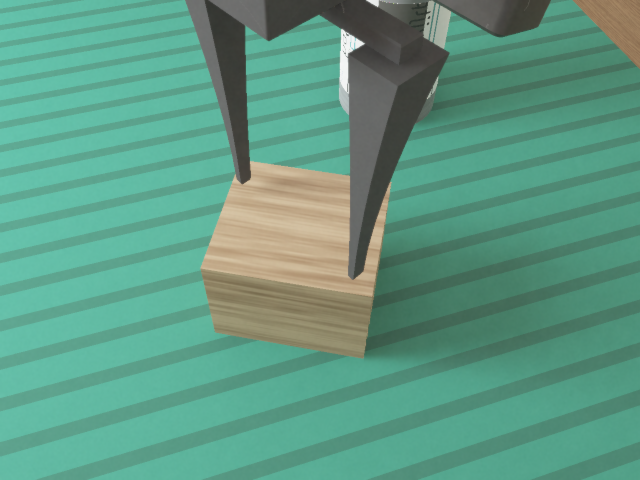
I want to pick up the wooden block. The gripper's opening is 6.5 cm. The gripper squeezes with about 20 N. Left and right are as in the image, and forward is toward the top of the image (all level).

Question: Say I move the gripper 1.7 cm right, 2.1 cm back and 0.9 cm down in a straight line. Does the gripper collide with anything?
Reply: Yes
